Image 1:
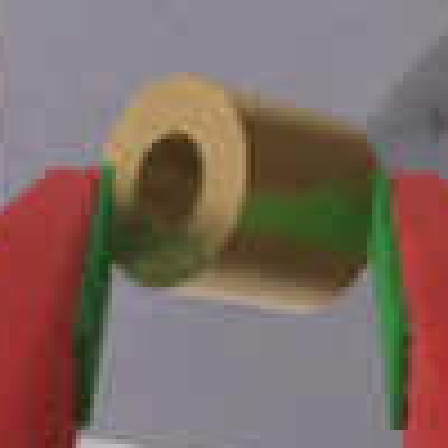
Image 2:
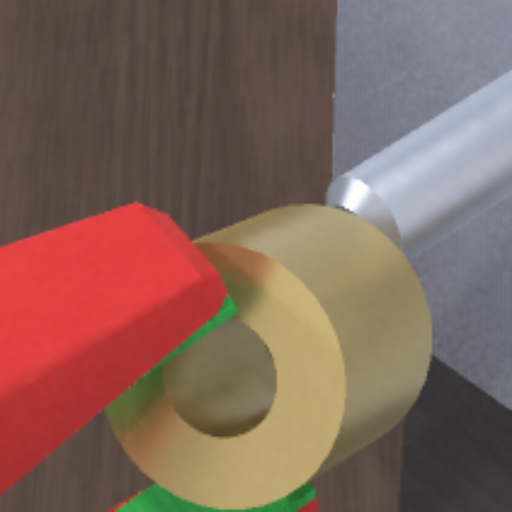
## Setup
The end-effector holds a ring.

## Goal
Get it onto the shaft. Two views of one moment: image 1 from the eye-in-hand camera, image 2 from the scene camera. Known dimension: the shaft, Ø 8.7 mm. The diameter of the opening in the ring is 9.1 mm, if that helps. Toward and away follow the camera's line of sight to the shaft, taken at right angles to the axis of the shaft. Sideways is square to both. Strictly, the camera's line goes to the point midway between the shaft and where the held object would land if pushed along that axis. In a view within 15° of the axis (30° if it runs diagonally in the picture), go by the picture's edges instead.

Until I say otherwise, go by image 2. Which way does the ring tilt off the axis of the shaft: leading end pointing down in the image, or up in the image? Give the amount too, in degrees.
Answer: 3° down

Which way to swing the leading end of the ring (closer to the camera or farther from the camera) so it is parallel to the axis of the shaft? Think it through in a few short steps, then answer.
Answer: If it were straight, the ring would be seen about 59° from end-on
It's seen about 24° from end-on
Its back end leans 59 - 24 = 35° closer to the camera, so its leading end points farther from the camera
Final answer: Closer

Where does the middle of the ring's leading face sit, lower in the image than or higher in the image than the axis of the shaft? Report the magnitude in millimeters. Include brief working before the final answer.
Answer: Leading end at (314,328), shaft at (349,235)
Gap along the axis ≈ 6.8 mm
Pushed straight on, it lands at (375,288)
Its miss has a component of 58.7 px down in the image
Scale that way ≈ 12.63 px/mm
Offset = 58.7 / 12.63 = 4.6 mm
Final answer: 4.6 mm lower
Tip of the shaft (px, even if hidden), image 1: (292,220)
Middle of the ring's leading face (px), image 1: (309,211)
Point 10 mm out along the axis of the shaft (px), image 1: (262,245)
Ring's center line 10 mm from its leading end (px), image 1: (237,196)
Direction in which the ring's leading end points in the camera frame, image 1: [0.70, 0.16, 0.69]
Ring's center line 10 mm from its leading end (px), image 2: (265,352)
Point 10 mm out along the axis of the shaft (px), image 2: (257,293)
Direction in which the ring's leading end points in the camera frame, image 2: [0.39, -0.09, 0.91]
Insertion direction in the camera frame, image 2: [0.73, -0.41, 0.54]
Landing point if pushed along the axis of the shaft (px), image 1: (327,195)
